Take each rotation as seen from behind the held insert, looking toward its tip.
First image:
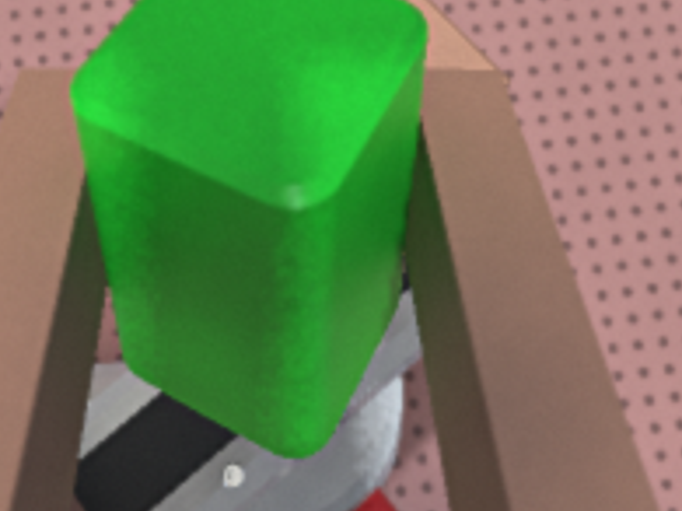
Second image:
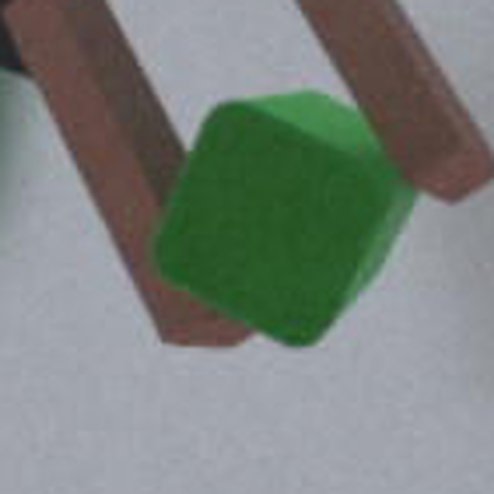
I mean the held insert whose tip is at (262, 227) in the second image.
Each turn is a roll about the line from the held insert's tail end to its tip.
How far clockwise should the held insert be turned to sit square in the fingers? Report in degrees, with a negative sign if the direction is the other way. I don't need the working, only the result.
-29
